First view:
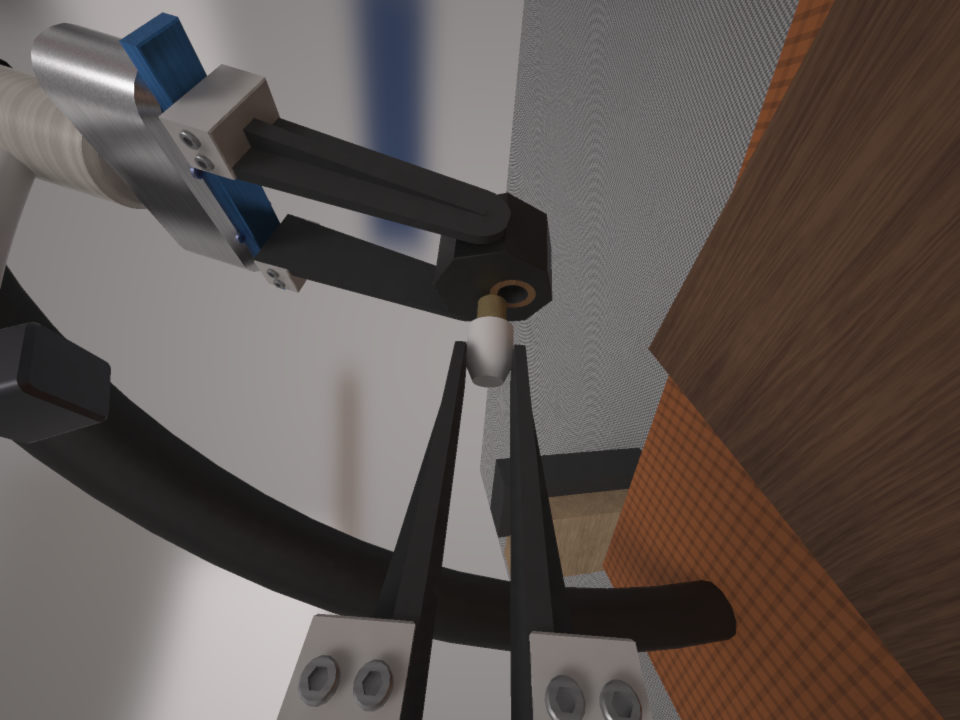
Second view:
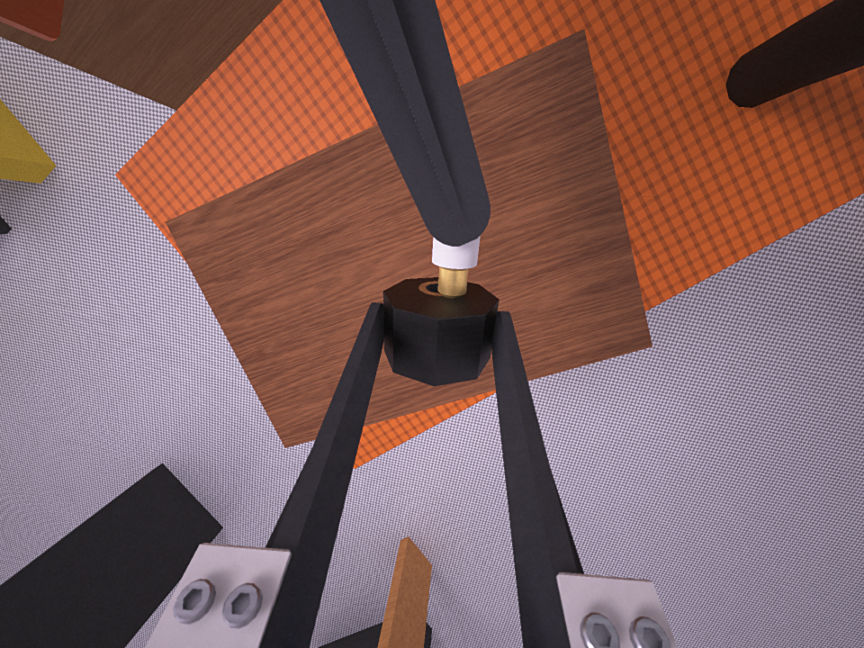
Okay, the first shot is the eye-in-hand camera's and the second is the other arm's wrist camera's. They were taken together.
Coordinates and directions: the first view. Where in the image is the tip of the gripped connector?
[492, 300]
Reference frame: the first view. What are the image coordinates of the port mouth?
[512, 294]
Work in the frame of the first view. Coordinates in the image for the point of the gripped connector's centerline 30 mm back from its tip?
[488, 364]
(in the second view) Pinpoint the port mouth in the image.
[439, 288]
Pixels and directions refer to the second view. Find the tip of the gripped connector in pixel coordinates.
[451, 294]
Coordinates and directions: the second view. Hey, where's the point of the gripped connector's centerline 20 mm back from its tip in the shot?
[455, 247]
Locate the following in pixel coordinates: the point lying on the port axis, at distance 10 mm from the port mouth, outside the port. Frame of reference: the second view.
[441, 266]
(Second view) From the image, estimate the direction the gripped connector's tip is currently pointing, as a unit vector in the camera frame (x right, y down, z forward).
[-0.05, 0.90, 0.44]
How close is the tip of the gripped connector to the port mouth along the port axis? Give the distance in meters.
0.000 m
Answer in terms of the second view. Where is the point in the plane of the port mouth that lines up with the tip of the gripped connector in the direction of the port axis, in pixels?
[451, 295]
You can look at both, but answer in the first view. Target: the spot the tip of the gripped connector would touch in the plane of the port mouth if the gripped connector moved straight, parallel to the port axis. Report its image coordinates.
[492, 299]
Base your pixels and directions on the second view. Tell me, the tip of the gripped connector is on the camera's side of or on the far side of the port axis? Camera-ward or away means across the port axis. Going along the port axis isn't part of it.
camera's side
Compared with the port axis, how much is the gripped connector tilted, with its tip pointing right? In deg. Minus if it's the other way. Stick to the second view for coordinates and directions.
0.0
